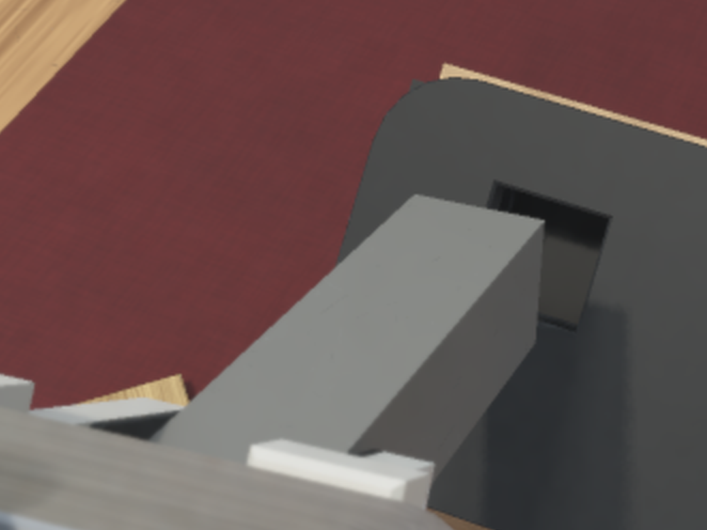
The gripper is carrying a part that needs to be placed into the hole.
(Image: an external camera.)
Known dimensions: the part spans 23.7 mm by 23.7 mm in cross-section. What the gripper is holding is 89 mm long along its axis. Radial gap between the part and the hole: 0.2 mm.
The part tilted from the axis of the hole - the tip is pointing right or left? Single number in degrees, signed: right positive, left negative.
6

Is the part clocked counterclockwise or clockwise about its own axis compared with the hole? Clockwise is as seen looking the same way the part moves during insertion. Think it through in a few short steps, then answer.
Across its tip, its midline runs from [412, 255] to [539, 282]
Matched to the hole, that would run from [413, 249] to [539, 288]
So it's rolled about 6° counterclockwise
Answer: Counterclockwise

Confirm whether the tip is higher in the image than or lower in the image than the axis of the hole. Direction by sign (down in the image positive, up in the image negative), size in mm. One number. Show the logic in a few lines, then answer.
Tip at [475, 269], hole at [534, 259]
Gap along the axis ≈ 41.2 mm
Pushed straight in, it lands at [534, 269]
Its miss has a component of 10.0 px down in the image
Scale that way ≈ 5.02 px/mm
Offset = 10.0 / 5.02 = 2.0 mm
Answer: 2.0

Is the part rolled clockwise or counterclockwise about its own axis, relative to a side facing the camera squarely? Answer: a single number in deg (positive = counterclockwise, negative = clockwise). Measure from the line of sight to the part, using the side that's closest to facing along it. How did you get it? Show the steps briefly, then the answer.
Across its tip, its midline runs from [412, 255] to [539, 282]
Square to the camera, that would run from [424, 224] to [526, 314]
So it's rolled about 34° counterclockwise
Answer: 34

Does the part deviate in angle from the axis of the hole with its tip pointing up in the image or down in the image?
Up

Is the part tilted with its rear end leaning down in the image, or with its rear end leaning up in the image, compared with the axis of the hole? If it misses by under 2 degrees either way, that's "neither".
Down
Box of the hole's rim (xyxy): [461, 184, 608, 335]
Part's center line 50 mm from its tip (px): [353, 406]
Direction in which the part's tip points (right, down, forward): [0.27, -0.36, 0.89]
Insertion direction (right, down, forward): [0.18, 0.05, 0.98]
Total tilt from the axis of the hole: 25 degrees
